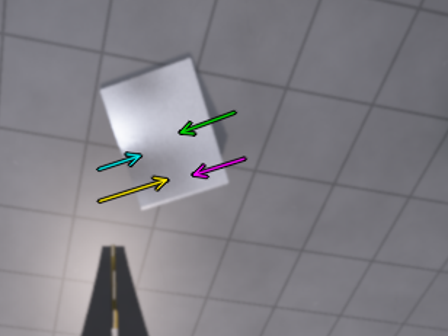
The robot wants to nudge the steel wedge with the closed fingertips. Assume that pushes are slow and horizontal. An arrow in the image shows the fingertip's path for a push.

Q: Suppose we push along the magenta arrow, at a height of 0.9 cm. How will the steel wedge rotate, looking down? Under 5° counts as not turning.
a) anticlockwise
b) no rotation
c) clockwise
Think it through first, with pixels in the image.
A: The push goes from [244, 158] to [194, 174].
In the image, it goes mostly left.
The center of mass is at [168, 148].
The push's line passes below the center of mass.
Pushing left, below the center of mass, turns it clockwise.
Answer: c
